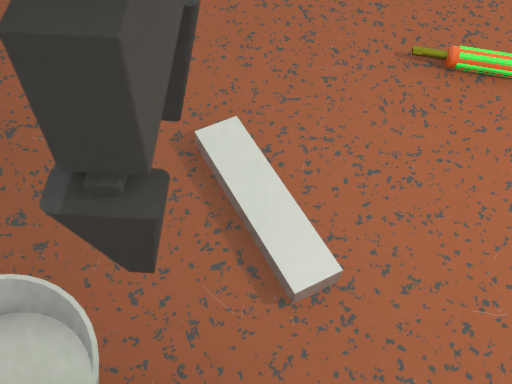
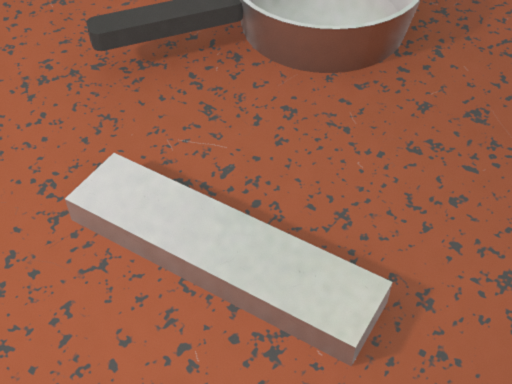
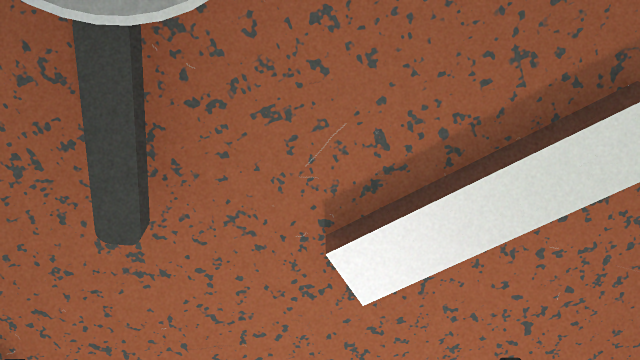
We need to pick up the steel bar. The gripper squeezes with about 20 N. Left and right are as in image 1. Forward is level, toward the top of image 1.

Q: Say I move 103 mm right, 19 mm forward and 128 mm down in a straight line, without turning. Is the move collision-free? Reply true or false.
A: true
